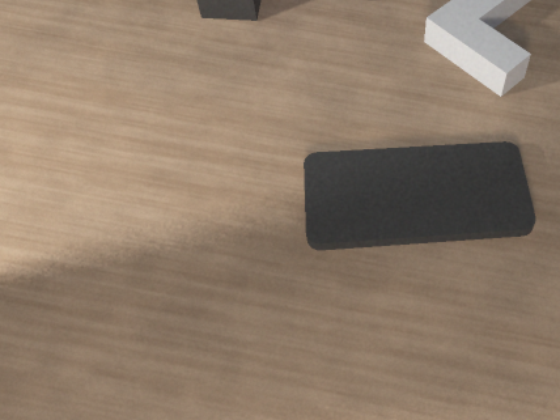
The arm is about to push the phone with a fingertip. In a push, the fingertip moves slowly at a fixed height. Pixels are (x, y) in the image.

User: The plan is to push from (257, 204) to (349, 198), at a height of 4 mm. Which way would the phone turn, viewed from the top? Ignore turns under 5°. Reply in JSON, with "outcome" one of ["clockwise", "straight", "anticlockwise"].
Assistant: {"outcome": "straight"}
